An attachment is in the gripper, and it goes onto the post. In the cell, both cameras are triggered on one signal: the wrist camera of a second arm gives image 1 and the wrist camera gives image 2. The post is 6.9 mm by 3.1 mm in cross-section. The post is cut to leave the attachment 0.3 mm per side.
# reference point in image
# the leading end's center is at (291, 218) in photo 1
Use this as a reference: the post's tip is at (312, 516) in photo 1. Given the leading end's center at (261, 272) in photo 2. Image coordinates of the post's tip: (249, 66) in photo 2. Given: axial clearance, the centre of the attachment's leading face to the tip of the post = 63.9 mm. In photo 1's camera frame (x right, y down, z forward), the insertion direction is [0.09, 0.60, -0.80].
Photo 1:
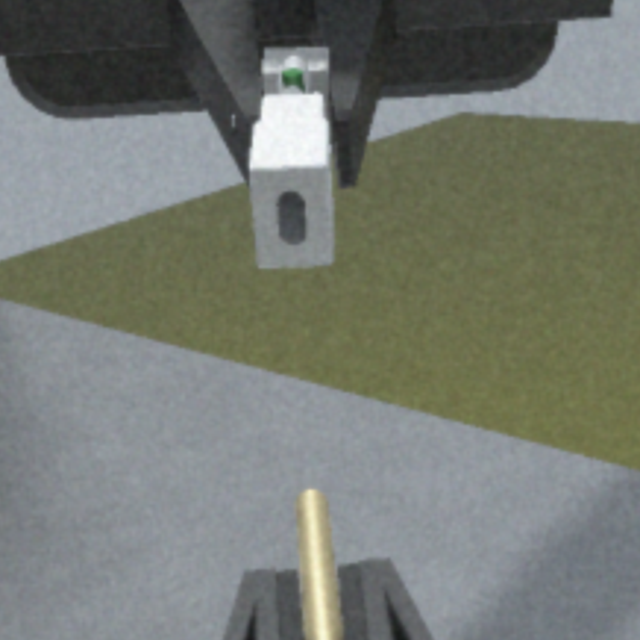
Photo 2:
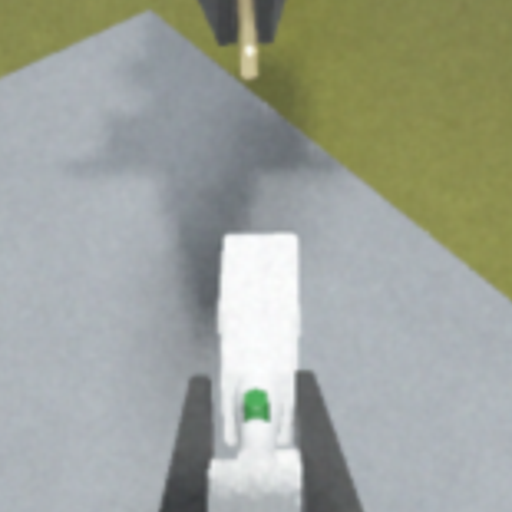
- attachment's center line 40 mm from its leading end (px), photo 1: (297, 107)
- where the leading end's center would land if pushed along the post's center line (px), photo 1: (319, 482)
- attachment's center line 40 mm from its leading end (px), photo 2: (256, 497)
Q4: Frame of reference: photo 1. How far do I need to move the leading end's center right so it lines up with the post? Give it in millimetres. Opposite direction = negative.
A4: -0.9
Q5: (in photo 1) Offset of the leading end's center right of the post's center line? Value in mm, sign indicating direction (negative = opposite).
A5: 0.9
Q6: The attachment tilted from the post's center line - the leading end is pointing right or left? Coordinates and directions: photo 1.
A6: left
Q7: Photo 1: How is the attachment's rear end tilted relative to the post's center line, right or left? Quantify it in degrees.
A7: right, 4°
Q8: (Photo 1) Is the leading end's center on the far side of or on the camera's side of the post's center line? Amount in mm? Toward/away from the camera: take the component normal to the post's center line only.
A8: camera's side, 3.7 mm
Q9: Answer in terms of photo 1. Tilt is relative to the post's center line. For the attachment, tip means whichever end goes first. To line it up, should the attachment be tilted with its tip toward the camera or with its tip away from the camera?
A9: Tilt it 2° with its tip toward the camera.
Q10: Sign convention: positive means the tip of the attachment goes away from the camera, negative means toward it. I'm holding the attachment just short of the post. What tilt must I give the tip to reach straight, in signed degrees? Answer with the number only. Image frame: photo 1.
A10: -2
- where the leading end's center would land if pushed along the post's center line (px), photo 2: (244, 49)
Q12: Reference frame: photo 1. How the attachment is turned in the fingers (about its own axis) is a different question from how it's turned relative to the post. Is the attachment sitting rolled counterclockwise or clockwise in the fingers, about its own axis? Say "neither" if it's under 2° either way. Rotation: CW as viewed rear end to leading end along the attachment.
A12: neither
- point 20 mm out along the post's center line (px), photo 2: (254, 124)
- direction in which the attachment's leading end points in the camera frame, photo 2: [0.05, -0.68, 0.73]
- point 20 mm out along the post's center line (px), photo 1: (303, 411)
